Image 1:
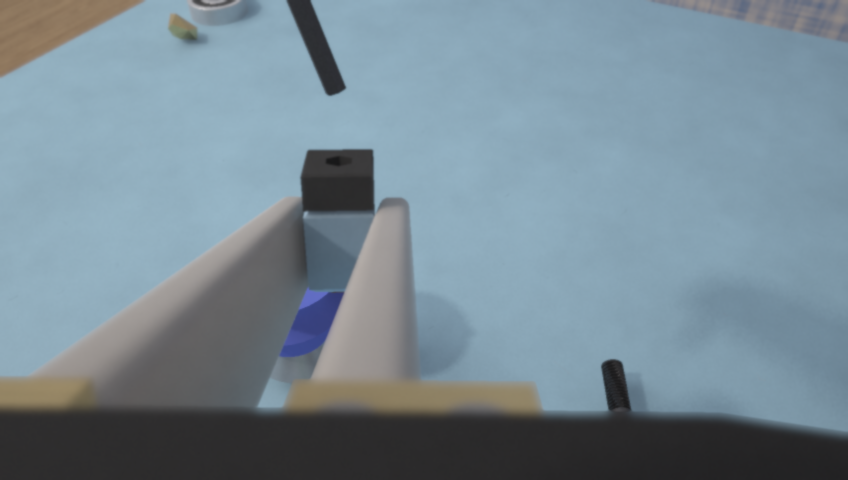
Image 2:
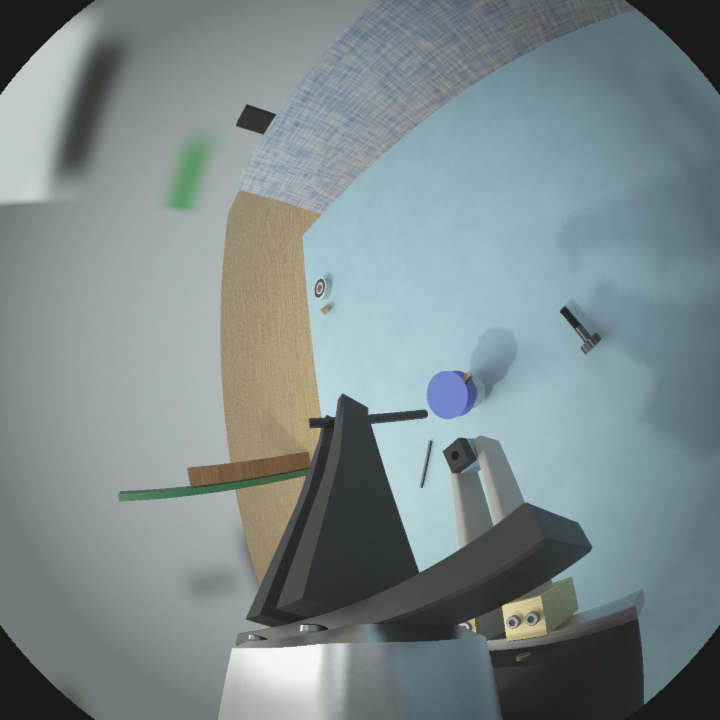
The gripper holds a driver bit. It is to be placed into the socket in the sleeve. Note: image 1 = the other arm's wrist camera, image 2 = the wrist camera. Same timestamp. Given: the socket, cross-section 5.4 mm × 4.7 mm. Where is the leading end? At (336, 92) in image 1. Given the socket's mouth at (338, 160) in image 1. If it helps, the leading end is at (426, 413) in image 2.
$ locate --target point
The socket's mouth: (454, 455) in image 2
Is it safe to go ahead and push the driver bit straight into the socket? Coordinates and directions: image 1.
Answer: Not yet. Swing the driver bit's back end 19.9 degrees to the right, pivoting on its leading end. Roll it 17.6 degrees clockwise, as seen from its back end. Shift the driver bit 0.027 m nearer to the camera. Then push it straight in.
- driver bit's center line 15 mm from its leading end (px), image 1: (307, 22)
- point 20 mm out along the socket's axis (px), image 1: (333, 45)
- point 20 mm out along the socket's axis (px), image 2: (426, 454)
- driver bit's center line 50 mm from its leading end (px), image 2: (331, 422)
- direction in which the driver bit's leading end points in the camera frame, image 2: [0.96, -0.02, 0.27]
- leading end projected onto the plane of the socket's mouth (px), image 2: (433, 414)
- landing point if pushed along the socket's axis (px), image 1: (337, 116)
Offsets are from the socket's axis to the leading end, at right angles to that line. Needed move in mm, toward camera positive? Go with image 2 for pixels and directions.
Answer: 19 mm
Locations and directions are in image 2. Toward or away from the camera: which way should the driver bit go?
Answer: Toward the camera
